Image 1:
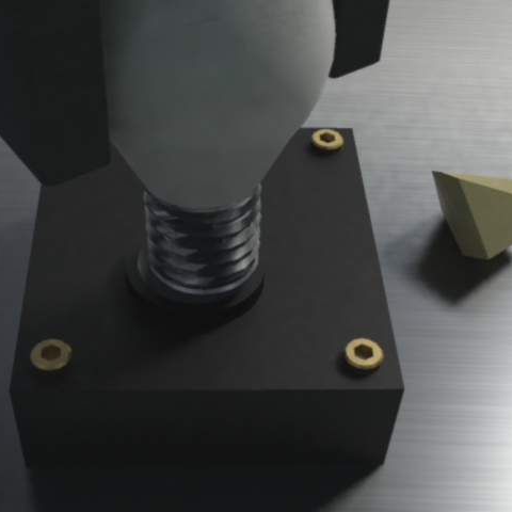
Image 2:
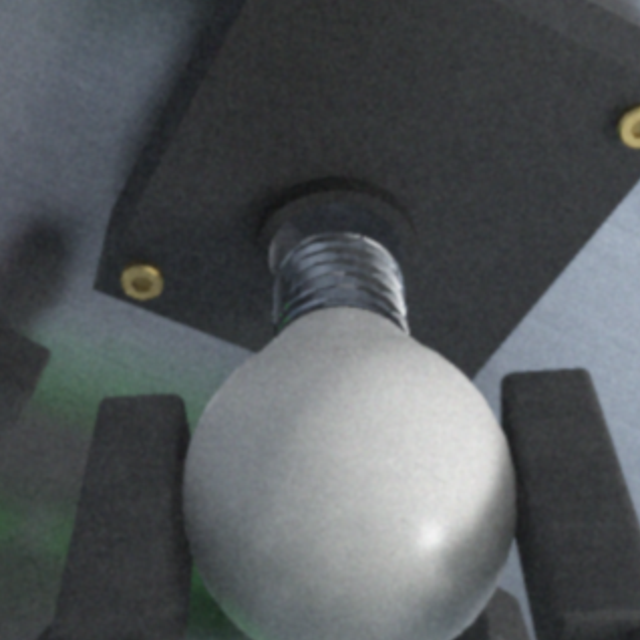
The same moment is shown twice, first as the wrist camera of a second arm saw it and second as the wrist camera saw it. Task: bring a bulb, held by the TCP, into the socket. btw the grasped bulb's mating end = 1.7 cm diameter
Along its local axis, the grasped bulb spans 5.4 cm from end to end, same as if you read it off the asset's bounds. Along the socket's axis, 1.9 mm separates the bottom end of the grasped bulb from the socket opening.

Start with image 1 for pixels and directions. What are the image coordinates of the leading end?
[204, 261]
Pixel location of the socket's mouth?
[195, 261]
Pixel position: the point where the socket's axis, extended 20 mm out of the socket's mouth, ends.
[196, 159]
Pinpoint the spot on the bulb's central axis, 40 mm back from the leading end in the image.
[198, 17]
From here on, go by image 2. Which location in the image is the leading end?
[337, 281]
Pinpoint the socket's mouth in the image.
[336, 258]
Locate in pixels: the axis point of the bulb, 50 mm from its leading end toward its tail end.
[352, 594]
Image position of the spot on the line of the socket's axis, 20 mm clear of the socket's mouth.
[341, 362]
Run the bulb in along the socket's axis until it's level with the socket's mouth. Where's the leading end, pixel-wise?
[337, 272]
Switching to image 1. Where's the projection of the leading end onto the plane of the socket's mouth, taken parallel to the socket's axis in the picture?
[203, 270]
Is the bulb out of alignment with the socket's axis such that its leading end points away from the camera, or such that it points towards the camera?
Towards
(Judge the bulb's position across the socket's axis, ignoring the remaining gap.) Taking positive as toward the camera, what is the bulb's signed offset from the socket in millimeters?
+2 mm
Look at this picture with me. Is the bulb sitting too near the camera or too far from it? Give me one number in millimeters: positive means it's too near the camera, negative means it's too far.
+2 mm
